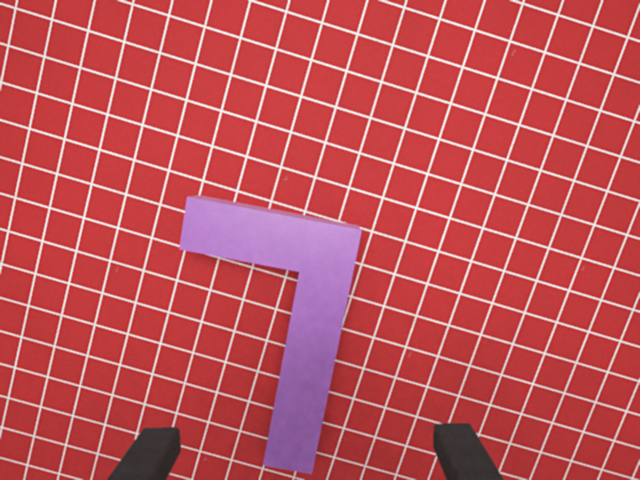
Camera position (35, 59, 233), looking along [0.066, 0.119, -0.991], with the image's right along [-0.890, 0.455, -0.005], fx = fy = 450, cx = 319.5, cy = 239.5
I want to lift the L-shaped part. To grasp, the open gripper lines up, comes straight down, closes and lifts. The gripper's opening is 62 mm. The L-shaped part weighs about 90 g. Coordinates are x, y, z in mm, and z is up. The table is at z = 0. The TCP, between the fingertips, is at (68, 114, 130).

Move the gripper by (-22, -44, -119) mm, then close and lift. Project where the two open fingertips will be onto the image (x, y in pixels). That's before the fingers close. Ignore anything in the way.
(250, 208) and (376, 205)

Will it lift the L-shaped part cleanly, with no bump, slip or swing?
No
